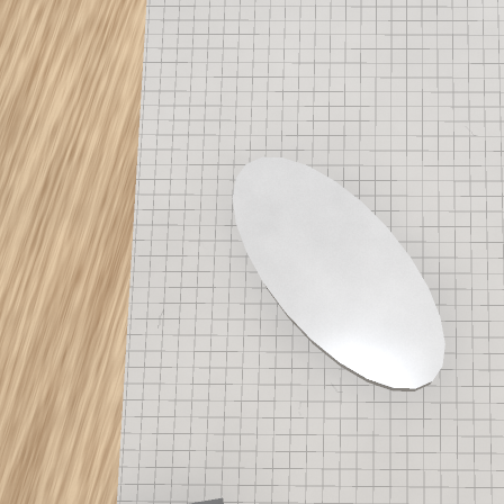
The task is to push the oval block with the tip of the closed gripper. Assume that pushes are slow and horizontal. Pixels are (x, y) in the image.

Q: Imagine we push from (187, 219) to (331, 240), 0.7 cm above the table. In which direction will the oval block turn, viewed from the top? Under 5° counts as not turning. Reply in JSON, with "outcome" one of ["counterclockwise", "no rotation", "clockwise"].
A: {"outcome": "clockwise"}
